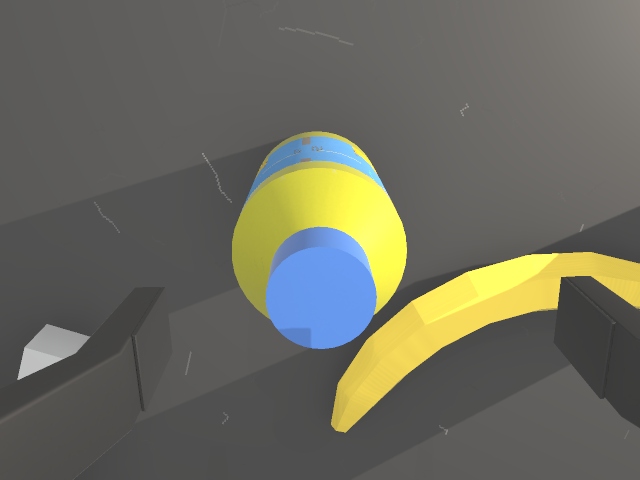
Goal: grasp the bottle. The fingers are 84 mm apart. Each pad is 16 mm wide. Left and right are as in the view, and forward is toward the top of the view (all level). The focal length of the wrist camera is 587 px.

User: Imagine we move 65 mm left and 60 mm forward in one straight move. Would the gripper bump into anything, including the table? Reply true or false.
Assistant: false
